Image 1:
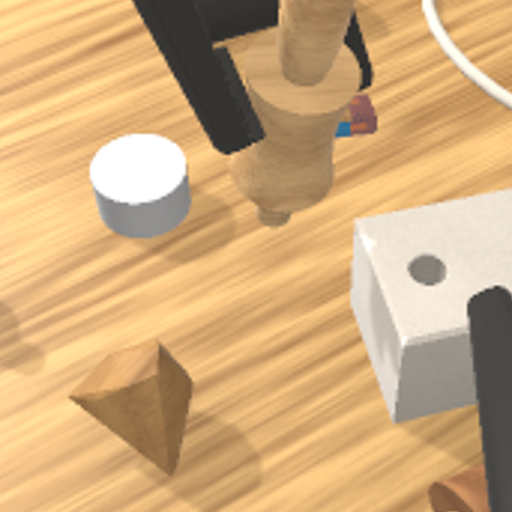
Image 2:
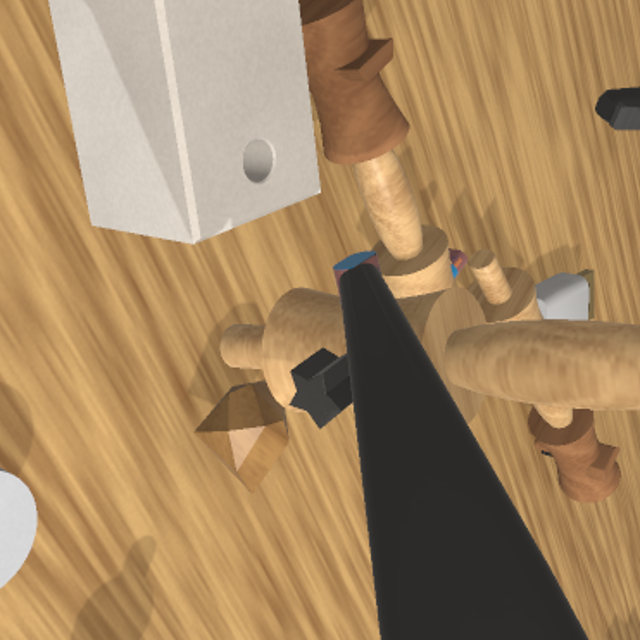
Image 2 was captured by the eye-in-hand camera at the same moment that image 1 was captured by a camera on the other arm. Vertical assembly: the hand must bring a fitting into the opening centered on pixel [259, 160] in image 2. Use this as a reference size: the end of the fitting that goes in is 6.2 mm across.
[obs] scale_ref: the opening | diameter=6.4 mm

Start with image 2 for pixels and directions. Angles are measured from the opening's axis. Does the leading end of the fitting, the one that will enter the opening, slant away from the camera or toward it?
toward
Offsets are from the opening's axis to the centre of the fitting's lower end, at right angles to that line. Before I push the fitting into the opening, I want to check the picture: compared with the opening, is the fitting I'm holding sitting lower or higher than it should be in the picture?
lower
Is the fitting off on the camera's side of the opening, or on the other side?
the camera's side
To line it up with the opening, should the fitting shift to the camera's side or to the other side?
the other side
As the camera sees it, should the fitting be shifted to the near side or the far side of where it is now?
the far side
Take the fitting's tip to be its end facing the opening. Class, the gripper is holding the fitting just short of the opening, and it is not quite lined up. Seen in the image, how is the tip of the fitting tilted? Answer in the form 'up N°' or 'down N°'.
down 9°
